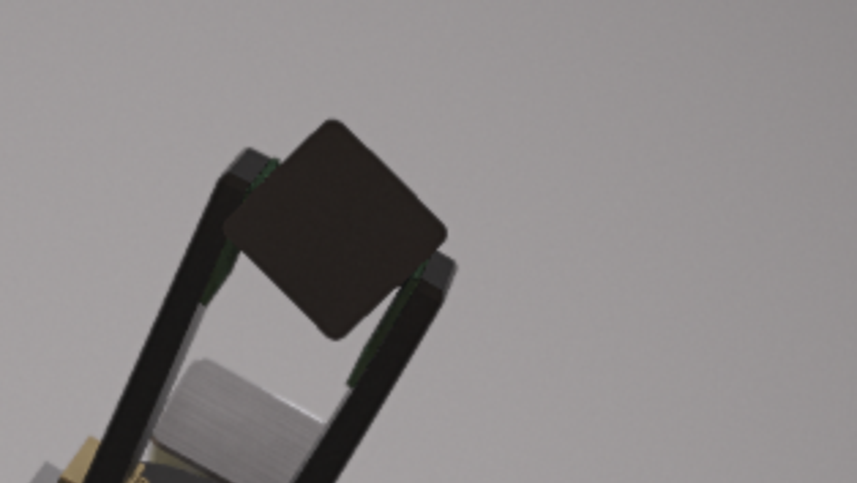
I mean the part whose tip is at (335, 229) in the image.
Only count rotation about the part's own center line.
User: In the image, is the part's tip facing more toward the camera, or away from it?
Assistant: Toward
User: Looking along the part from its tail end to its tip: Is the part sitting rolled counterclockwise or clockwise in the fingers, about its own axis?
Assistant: Counterclockwise
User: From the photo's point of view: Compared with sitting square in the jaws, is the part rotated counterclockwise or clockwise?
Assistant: Clockwise
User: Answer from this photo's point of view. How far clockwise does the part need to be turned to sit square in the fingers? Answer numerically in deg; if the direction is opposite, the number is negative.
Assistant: -17
